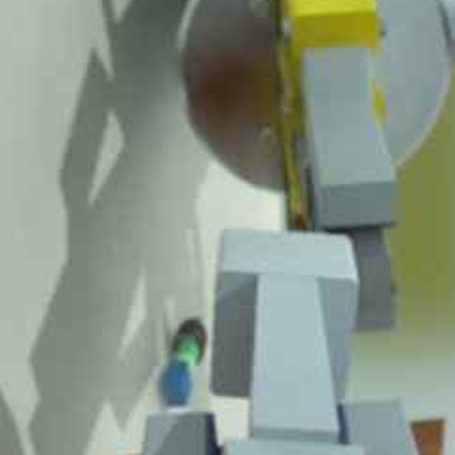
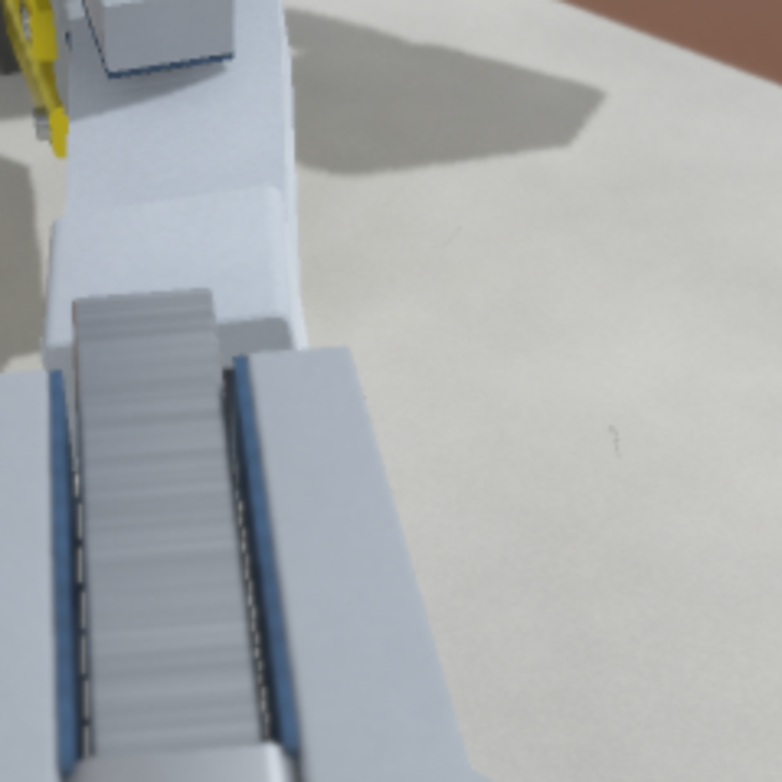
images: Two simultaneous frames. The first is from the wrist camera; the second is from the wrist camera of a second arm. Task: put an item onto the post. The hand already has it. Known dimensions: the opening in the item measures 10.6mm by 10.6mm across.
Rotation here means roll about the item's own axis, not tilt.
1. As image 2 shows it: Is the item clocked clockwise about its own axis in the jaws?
no
